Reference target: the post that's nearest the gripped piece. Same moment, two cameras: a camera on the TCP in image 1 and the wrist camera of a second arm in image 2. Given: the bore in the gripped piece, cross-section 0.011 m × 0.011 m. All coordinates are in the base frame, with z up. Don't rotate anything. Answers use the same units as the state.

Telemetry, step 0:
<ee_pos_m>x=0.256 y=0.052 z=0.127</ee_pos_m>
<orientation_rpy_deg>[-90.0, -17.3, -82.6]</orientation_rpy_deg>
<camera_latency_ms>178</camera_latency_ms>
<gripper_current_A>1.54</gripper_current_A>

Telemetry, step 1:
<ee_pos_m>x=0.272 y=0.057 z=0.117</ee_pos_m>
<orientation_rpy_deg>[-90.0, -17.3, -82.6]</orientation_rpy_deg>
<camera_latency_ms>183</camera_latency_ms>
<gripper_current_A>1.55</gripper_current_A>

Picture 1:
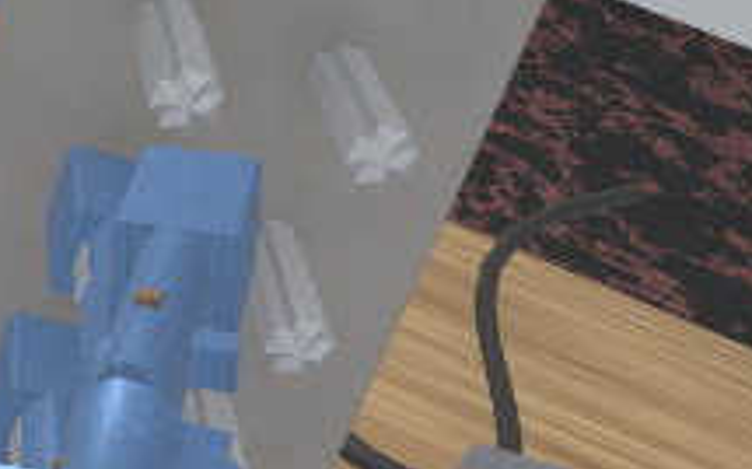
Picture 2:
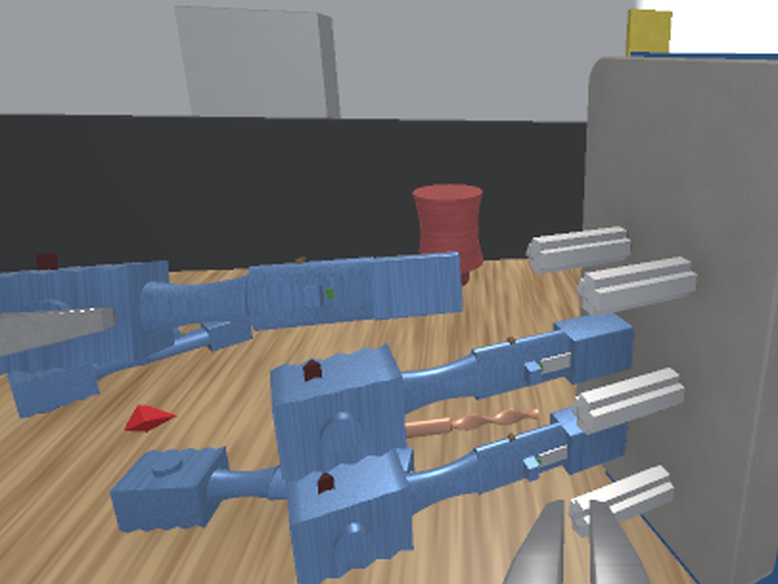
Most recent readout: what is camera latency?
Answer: 183 ms

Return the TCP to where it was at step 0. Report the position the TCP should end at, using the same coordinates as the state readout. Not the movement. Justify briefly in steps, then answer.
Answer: Now at x=0.272 y=0.057 z=0.117
Move by x=-0.016 y=-0.005 z=0.010
x: 0.272 - 0.016 = 0.256
y: 0.057 - 0.005 = 0.052
z: 0.117 + 0.010 = 0.127
Answer: x=0.256 y=0.052 z=0.127
